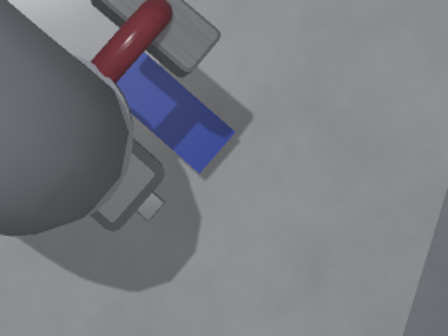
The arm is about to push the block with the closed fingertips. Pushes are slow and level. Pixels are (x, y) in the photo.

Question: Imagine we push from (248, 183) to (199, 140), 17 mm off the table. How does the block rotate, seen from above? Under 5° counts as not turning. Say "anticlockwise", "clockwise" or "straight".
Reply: straight
